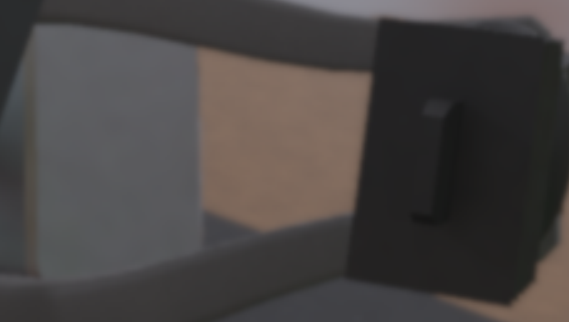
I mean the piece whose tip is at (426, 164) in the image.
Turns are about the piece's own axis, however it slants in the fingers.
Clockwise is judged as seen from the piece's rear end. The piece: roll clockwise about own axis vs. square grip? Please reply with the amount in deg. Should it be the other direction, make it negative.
-9.8
